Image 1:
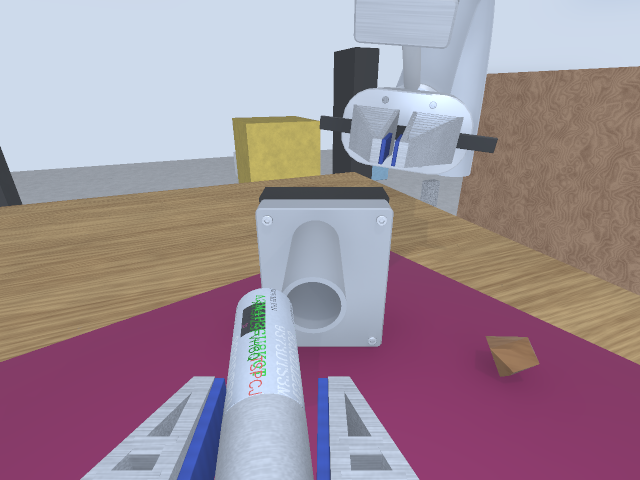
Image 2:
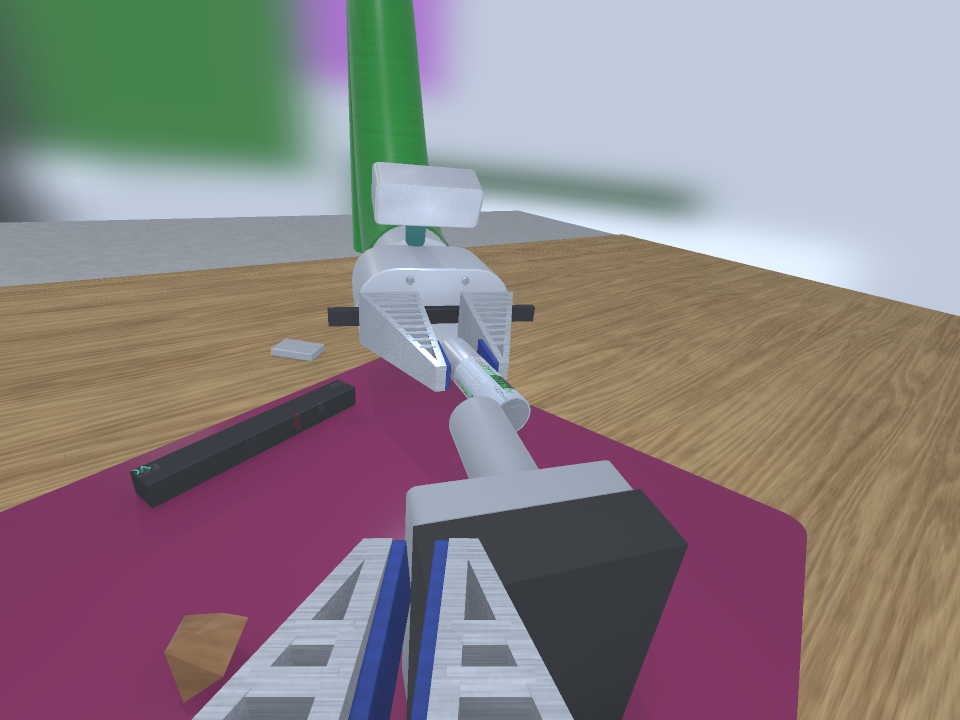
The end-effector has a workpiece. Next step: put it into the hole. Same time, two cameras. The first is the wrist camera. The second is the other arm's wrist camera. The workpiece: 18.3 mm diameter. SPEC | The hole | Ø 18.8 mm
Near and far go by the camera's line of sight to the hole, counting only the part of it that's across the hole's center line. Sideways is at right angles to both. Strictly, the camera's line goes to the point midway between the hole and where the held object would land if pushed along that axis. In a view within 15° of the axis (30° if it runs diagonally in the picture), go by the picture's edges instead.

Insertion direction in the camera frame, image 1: [0.00, -0.41, 0.91]
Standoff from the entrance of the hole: 1 mm
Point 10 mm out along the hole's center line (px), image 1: (312, 325)
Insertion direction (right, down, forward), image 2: [0.30, 0.43, -0.85]
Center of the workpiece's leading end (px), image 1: (264, 311)
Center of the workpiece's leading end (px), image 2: (511, 416)
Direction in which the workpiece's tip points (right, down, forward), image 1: [-0.15, -0.41, 0.90]
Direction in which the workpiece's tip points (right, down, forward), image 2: [0.44, 0.40, -0.80]
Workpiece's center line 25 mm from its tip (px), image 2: (485, 388)
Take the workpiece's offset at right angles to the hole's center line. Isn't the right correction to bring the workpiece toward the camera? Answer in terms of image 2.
Yes
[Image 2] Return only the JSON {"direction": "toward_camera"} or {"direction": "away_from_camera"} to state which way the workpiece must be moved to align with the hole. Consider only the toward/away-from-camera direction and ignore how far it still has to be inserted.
{"direction": "toward_camera"}
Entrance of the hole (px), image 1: (313, 306)
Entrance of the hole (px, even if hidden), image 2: (476, 420)
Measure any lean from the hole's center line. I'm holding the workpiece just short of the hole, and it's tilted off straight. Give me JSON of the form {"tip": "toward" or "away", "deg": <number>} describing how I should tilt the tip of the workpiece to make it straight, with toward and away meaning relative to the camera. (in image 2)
{"tip": "toward", "deg": 4}
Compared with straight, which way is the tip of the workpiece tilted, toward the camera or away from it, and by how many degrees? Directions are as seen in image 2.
Away from the camera, 4°
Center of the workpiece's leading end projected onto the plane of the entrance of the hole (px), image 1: (265, 308)
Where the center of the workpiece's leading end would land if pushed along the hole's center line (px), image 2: (513, 418)
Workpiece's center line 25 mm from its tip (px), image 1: (264, 368)
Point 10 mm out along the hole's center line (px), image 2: (469, 407)
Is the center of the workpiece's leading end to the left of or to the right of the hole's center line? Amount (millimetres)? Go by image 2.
13 mm right
